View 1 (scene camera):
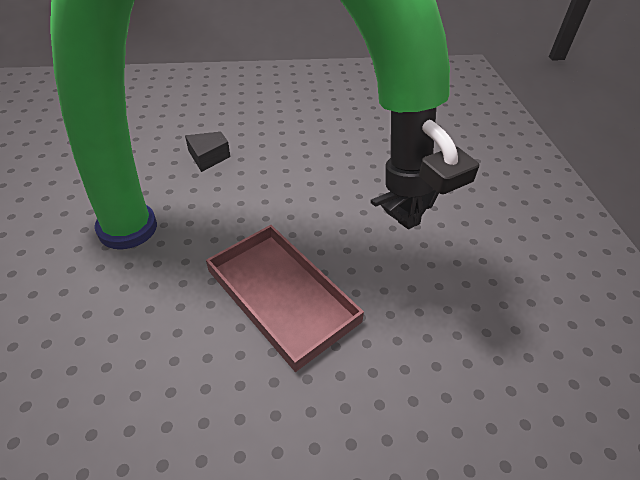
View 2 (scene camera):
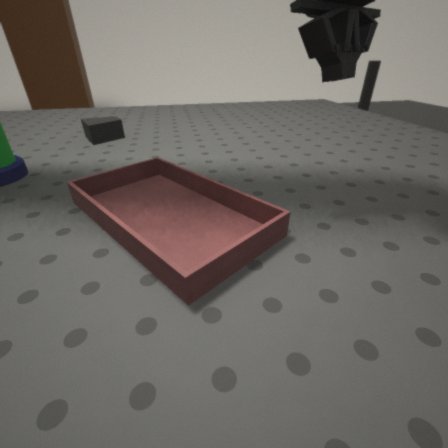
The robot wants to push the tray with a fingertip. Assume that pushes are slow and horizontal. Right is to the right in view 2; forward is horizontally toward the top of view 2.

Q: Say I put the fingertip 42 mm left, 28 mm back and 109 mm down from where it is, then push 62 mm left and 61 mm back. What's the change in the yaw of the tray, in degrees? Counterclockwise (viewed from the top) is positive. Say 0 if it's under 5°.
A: -25
